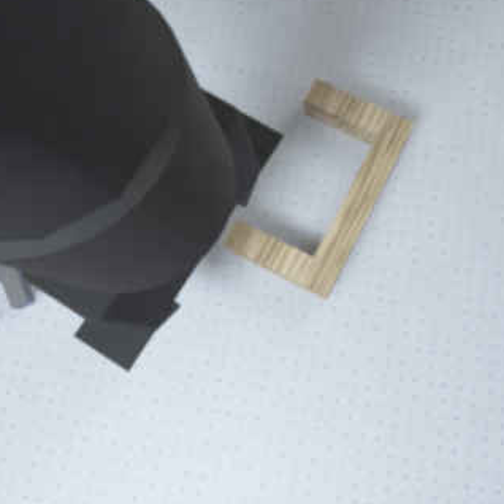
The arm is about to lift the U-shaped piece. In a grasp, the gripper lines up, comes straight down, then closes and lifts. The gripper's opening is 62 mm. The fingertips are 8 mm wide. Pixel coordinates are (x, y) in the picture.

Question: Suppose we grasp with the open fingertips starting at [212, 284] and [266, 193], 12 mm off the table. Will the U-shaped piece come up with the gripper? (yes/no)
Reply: yes
